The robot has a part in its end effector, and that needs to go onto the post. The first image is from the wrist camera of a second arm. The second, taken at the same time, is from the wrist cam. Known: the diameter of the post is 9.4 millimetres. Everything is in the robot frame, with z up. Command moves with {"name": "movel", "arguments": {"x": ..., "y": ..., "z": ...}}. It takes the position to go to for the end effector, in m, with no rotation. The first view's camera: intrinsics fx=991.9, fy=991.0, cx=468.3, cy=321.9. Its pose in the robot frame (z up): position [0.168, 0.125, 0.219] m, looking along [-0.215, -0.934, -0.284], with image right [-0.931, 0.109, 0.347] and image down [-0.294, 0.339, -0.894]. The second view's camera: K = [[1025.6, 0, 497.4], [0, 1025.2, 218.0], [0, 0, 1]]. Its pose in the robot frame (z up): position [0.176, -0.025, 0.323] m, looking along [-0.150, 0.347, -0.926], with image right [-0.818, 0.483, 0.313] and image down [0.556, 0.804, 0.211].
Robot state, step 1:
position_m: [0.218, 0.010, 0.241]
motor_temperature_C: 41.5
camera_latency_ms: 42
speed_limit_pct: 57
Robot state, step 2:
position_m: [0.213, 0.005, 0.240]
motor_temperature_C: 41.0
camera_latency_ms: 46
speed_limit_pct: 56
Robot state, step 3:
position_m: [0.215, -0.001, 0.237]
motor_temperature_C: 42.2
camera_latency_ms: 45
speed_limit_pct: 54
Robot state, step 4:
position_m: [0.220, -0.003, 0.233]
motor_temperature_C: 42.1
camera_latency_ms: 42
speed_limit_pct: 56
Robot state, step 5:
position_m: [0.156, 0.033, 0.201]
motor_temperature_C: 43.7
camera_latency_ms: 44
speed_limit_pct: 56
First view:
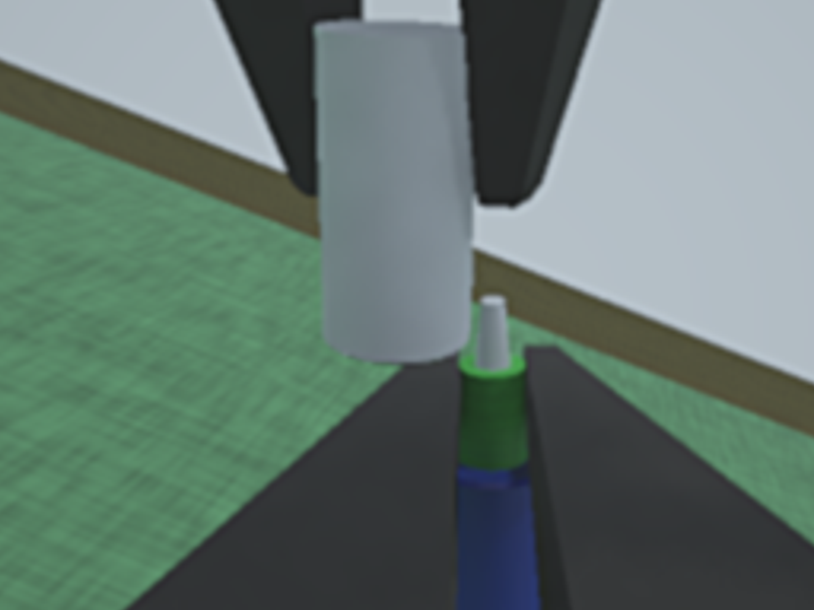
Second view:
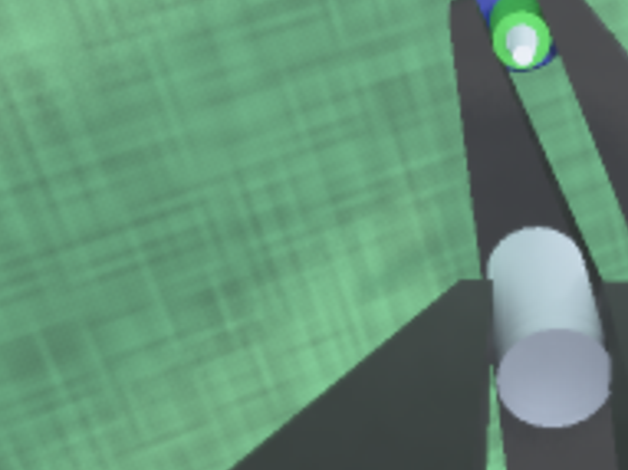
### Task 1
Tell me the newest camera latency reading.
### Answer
44 ms

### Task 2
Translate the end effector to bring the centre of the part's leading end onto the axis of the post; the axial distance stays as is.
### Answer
{"name": "movel", "arguments": {"x": 0.144, "y": 0.005, "z": 0.206}}
